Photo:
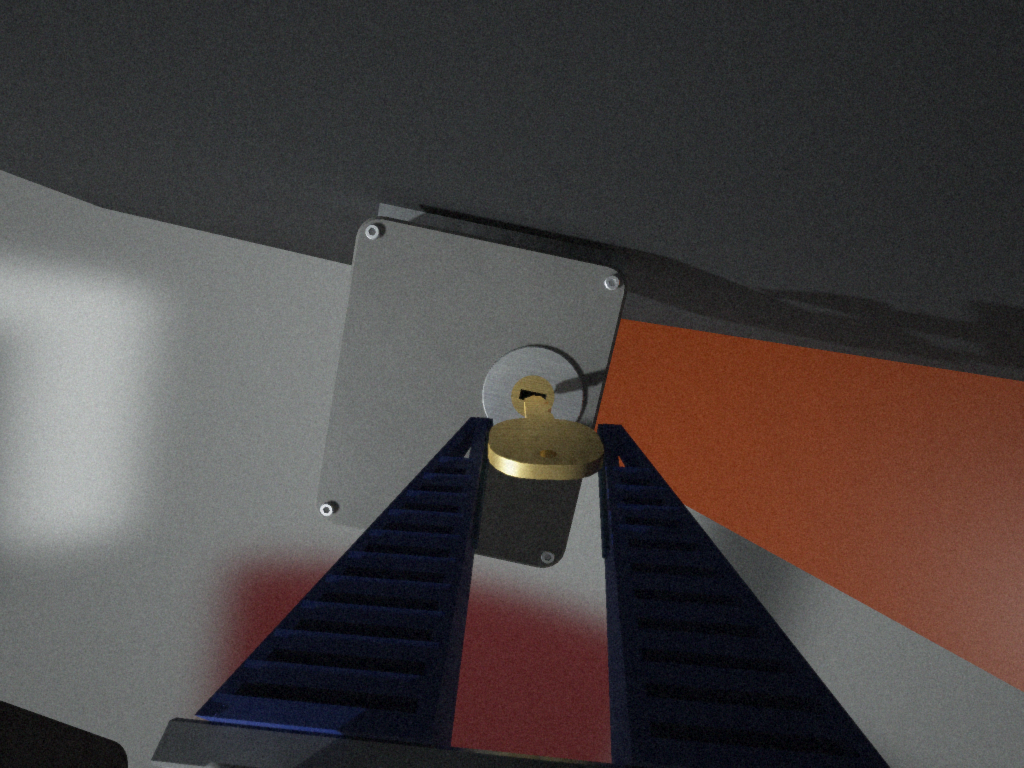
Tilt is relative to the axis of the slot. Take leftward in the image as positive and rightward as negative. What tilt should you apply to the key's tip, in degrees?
-2°

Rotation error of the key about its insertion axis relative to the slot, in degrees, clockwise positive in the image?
-10

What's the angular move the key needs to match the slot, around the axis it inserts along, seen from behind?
10 degrees clockwise

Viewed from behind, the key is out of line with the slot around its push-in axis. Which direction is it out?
Counterclockwise

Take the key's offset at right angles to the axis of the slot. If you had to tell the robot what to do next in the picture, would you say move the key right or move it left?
I'd say move it left.

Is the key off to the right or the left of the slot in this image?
The right

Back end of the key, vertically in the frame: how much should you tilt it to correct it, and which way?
10°, up

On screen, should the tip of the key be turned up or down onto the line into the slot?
down
